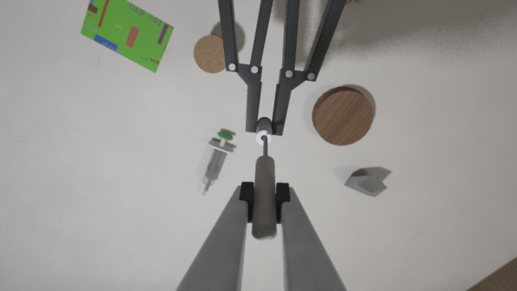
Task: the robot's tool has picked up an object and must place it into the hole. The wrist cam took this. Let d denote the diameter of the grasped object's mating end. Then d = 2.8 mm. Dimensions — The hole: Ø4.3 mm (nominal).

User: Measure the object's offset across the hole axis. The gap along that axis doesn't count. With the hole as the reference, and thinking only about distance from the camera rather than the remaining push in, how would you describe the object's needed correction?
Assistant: Further from the camera
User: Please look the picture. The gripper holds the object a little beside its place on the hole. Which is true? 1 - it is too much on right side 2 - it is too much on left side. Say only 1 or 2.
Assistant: 1
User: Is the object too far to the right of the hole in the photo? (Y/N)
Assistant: Y
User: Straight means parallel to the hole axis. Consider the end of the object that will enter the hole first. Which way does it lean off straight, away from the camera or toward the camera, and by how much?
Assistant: Toward the camera, 6°
